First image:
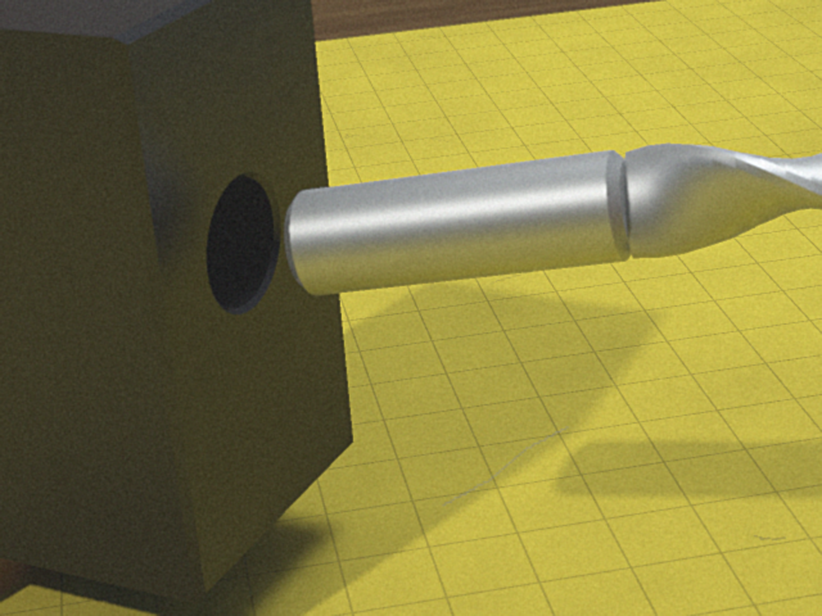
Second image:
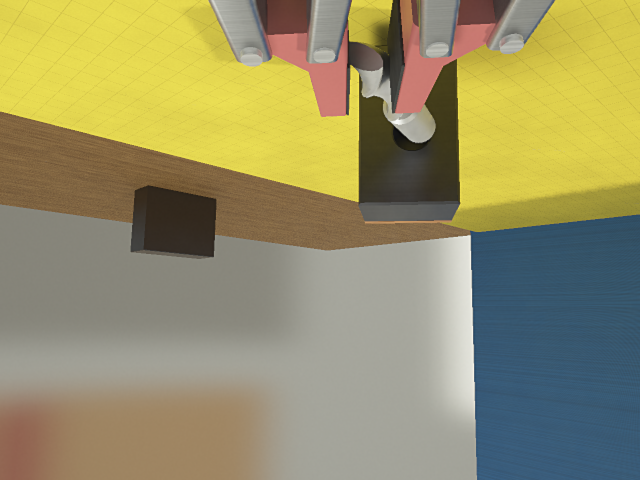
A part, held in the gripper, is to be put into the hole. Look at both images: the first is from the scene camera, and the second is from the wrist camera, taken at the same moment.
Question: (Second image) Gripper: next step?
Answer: Swing the part's rear end 10° to the right and 10° away from the viewer, pivoting on its leading end. Shift the part 3 mm to the left and 2 mm away from the viewer. Then guide it straight in.
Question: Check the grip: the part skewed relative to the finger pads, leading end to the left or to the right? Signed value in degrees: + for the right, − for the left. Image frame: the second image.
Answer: 19
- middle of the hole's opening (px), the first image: [244, 243]
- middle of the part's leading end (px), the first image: [301, 244]
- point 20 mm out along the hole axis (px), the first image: [388, 262]
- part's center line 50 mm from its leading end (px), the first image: [716, 194]
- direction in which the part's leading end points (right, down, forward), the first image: [-0.94, 0.10, 0.32]
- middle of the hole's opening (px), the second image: [412, 131]
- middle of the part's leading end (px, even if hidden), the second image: [420, 127]
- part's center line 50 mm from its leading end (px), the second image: [394, 97]
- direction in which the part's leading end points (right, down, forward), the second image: [0.35, -0.02, 0.94]
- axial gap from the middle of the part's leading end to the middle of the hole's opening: 10 mm
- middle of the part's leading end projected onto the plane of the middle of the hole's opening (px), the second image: [419, 136]
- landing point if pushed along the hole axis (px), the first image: [230, 235]
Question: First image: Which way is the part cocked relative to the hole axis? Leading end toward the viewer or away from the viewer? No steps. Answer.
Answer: toward
